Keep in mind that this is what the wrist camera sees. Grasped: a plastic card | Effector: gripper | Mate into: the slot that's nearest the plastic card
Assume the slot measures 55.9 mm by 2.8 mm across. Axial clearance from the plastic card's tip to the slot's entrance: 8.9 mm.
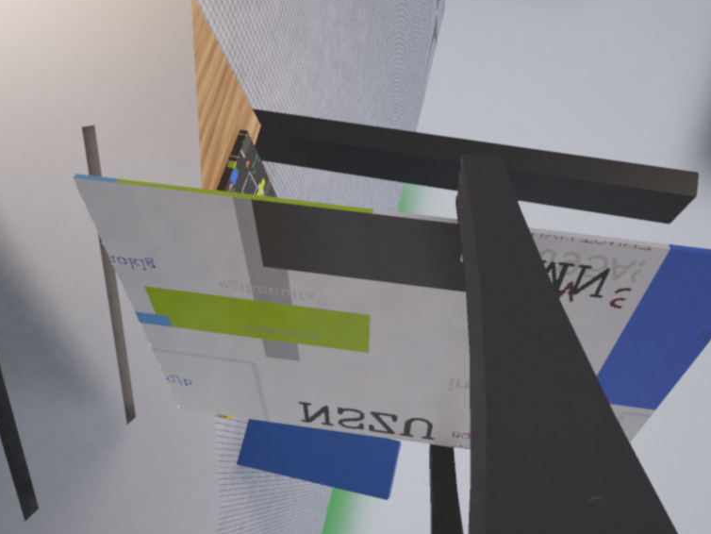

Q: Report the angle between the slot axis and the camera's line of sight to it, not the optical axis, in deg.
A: 55
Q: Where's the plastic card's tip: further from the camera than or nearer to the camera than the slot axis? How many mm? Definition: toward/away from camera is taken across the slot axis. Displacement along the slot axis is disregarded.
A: 5.0 mm nearer
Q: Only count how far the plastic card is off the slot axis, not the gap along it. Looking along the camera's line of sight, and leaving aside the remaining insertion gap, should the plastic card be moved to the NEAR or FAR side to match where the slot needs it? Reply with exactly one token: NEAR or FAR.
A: FAR
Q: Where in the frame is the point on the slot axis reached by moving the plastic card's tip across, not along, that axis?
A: [159, 303]
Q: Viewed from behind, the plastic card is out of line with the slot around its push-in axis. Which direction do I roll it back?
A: Clockwise
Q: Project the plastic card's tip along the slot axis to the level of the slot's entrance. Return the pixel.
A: [89, 308]
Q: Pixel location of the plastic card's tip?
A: [138, 318]
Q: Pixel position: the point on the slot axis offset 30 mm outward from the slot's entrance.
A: [274, 325]
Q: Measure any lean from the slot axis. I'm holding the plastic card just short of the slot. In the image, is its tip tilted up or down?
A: Down
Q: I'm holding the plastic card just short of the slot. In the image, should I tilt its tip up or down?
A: Up
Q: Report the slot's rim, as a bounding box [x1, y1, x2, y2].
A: [81, 124, 136, 425]
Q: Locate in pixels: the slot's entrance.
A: [112, 293]
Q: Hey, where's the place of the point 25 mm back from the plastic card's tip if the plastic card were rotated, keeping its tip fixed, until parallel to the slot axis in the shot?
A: [283, 347]
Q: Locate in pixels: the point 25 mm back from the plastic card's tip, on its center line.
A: [288, 337]
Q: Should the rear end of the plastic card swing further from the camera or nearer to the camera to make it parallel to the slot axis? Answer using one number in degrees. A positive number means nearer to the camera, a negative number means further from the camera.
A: 5
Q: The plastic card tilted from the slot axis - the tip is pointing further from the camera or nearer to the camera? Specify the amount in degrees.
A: 5° nearer
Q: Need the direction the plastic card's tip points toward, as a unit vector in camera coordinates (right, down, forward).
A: [-0.99, -0.13, 0.05]
